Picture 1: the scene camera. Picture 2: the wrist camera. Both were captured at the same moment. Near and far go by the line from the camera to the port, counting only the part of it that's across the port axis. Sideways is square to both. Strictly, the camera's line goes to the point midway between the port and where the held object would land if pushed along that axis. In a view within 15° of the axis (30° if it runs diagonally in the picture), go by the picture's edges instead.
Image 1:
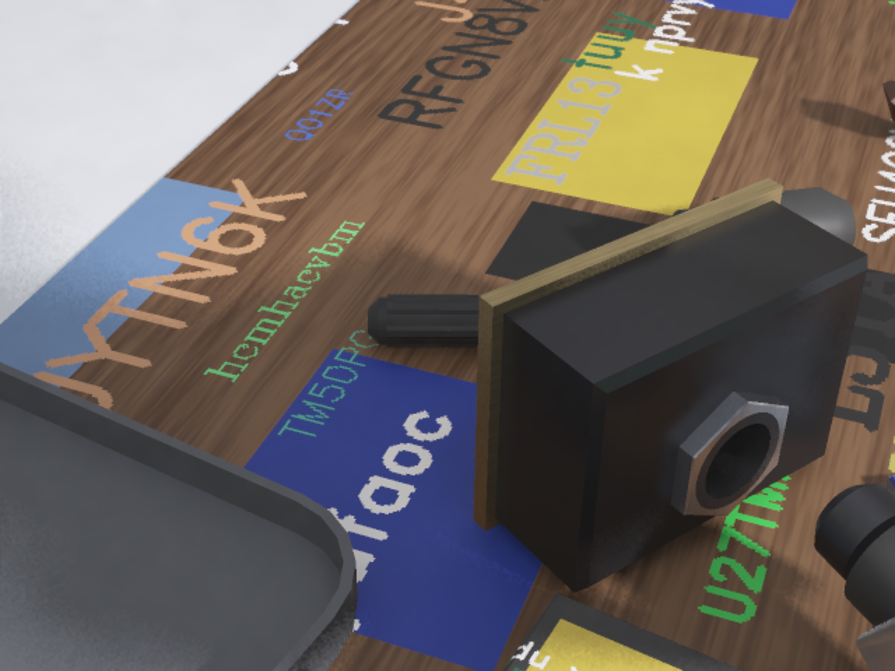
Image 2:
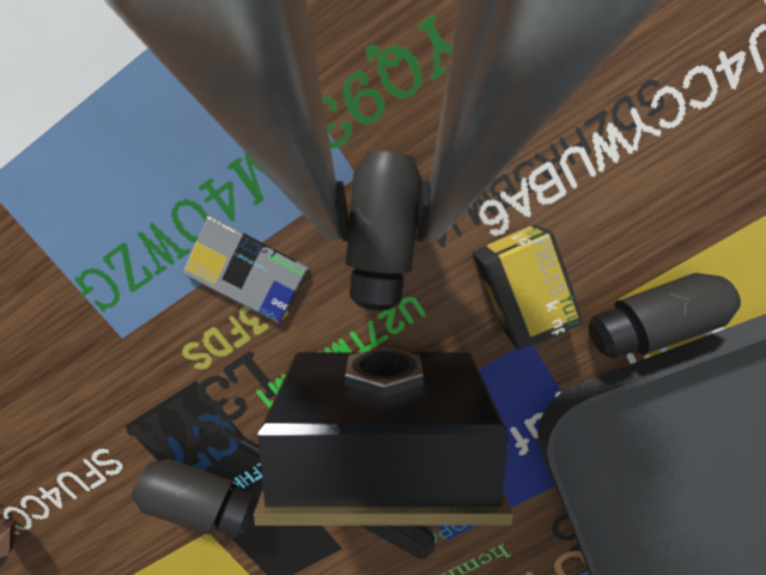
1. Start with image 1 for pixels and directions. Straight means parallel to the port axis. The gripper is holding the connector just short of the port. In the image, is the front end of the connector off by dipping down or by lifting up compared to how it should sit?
up
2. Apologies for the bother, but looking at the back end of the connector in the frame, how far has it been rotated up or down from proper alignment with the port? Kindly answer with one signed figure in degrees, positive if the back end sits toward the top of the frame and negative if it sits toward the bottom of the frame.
-7°
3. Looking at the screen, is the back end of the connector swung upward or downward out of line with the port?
downward
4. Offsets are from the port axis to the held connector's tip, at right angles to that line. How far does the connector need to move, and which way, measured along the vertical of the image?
4.8 mm toward the bottom
